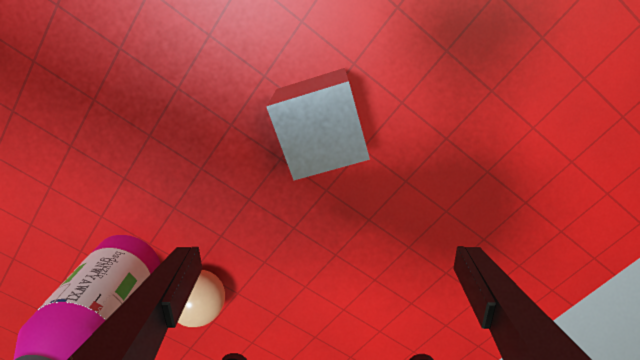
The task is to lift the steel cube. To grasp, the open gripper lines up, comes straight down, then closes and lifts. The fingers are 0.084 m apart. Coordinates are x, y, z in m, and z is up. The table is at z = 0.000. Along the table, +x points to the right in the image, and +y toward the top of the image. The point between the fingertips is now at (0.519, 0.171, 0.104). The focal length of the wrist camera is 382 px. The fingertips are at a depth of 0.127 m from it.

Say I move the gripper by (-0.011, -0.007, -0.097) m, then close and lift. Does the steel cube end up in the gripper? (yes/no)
no

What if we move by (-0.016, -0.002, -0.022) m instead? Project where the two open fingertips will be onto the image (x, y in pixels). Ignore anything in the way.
(176, 226) and (393, 226)

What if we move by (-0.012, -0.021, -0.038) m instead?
(206, 243) and (395, 243)

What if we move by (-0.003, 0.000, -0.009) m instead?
(199, 241) and (437, 241)

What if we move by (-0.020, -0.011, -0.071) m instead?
(206, 190) and (370, 190)
